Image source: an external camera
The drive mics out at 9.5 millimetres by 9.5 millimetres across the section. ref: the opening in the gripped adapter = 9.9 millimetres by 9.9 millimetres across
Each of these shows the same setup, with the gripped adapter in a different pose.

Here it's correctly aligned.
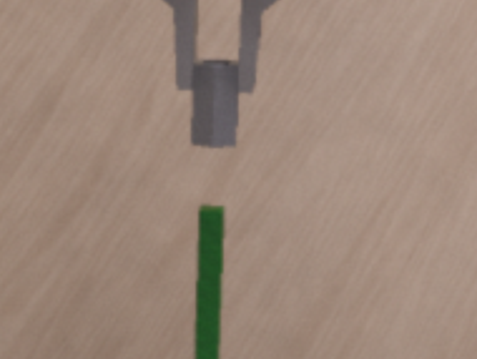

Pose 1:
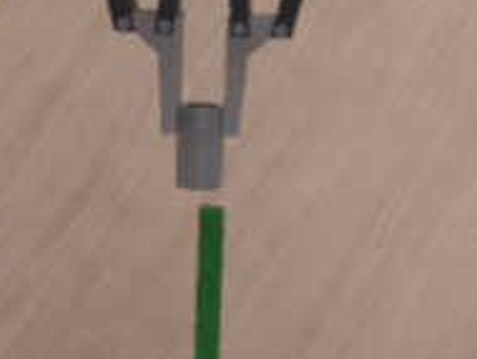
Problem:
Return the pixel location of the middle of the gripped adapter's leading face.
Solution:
[199, 185]
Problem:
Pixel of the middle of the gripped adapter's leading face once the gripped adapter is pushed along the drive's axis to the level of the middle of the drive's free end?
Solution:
[198, 207]
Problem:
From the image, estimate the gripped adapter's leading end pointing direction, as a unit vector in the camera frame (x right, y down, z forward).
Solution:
[-0.04, 0.96, 0.26]

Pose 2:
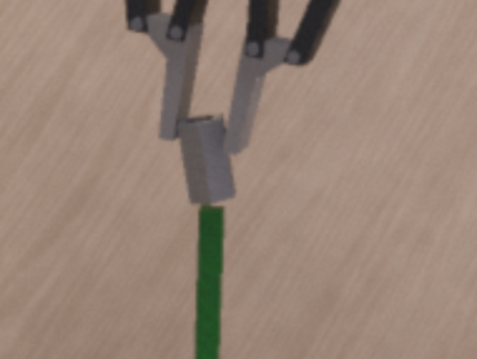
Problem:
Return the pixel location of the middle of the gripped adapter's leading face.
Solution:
[213, 198]
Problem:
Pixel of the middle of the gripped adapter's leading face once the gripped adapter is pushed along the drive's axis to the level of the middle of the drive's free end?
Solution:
[212, 209]
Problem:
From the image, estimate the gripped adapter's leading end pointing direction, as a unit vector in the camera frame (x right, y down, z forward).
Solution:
[0.15, 0.95, 0.26]
